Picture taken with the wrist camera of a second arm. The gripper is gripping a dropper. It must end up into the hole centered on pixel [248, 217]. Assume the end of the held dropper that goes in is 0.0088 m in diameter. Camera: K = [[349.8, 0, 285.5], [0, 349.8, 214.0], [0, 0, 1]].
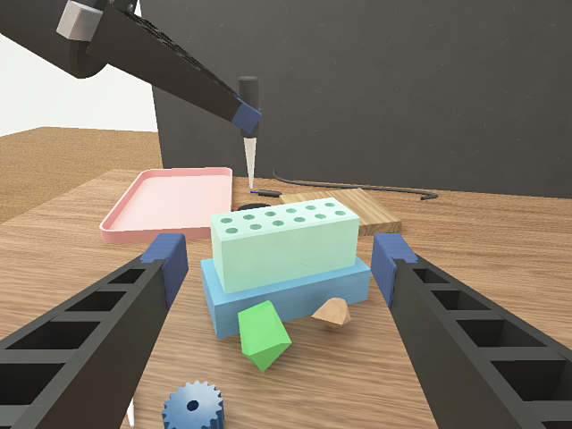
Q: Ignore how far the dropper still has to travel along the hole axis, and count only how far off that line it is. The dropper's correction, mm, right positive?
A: -2.7 mm

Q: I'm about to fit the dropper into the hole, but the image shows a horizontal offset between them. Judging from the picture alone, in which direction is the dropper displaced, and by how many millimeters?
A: Right, 2.7 mm.

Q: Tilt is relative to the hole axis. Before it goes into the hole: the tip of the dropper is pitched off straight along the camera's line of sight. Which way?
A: Away from the lens

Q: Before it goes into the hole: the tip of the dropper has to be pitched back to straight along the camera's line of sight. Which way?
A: Toward the lens

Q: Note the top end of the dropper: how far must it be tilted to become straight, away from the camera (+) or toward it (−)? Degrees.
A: 4°

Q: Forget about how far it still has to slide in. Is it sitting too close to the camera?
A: Yes

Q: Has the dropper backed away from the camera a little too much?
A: No
